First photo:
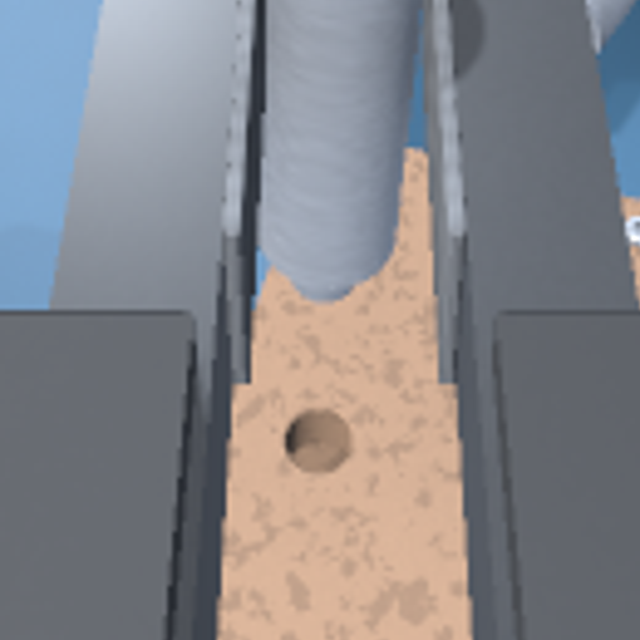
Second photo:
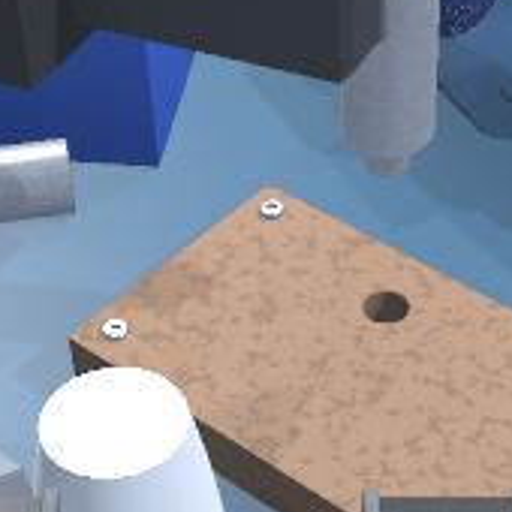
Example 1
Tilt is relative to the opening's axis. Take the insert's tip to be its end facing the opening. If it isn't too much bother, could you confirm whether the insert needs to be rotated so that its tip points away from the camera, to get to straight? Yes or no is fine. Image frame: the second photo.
No
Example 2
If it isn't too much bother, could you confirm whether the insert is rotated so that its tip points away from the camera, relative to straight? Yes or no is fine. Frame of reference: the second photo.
Yes
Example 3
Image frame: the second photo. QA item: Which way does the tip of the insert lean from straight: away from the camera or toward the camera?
The tip leans 2° away from the camera.
